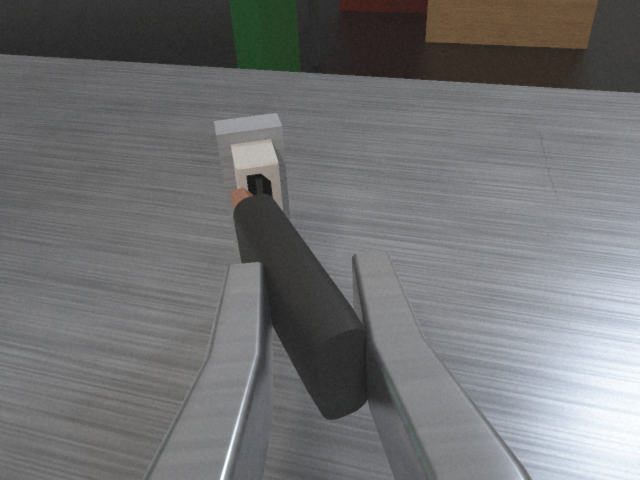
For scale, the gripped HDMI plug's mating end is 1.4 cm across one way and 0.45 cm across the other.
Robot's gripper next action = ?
Tilt the gripped HDMI plug's rear end 12 degrees left, pivoting on its tip. Move the gripped HDMI plug 4.3 mm right. Then guide it straight in.
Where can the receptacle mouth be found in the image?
(261, 202)
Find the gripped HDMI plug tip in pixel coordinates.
(244, 214)
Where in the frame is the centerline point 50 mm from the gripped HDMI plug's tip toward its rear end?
(343, 374)
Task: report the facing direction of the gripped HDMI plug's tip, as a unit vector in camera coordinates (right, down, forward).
[-0.41, -0.53, 0.74]
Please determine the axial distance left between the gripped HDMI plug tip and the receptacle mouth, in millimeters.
3.7 mm
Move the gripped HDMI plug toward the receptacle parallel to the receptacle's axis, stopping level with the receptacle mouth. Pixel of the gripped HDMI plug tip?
(242, 205)
